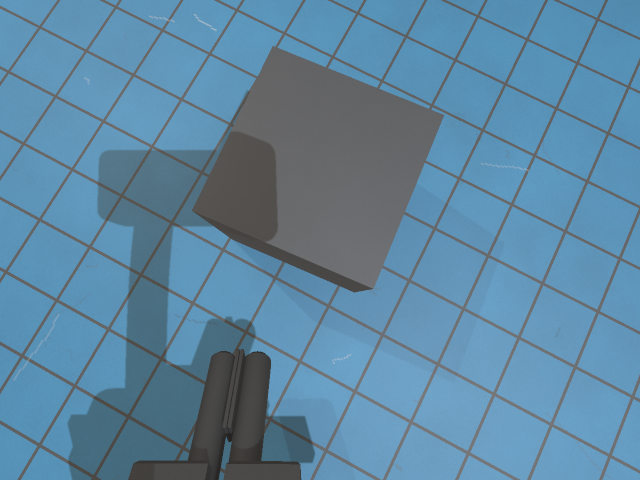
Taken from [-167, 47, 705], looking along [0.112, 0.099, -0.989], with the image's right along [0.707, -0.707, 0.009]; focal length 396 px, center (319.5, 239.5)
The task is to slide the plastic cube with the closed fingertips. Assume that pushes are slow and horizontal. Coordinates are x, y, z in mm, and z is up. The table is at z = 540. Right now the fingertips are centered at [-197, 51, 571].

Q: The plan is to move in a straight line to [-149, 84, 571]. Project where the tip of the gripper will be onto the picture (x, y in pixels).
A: [277, 185]

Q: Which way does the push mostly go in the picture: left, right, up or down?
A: up

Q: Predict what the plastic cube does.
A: It slides, and turns clockwise by about 15° (seen from above).

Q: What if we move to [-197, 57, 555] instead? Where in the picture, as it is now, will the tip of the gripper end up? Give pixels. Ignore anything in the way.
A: [239, 339]

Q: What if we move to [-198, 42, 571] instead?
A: [257, 379]
